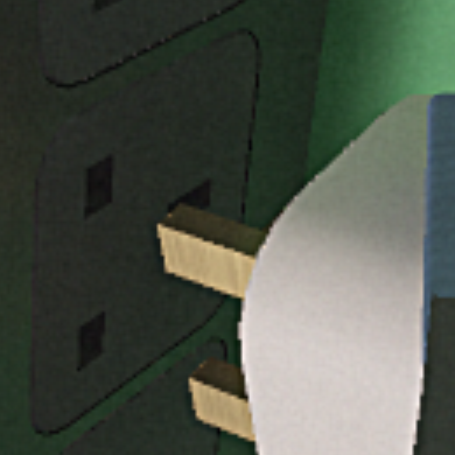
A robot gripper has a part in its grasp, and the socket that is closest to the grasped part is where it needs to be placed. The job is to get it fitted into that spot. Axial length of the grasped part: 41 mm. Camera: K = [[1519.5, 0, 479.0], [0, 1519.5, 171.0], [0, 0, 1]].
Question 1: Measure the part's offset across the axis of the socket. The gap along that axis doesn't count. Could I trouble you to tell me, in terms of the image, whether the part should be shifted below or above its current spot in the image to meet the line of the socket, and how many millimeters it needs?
Below, 1.1 mm

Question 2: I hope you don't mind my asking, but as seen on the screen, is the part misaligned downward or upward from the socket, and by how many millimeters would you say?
Upward, 1.1 mm

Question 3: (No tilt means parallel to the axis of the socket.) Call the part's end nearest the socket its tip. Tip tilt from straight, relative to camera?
6° away from the camera.

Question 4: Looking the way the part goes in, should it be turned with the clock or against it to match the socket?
With it

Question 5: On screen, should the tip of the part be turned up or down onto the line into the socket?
up

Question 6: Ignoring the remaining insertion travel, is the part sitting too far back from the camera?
No.

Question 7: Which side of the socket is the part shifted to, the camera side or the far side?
The camera side, 1.9 mm.

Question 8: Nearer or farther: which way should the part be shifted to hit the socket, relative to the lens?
Farther
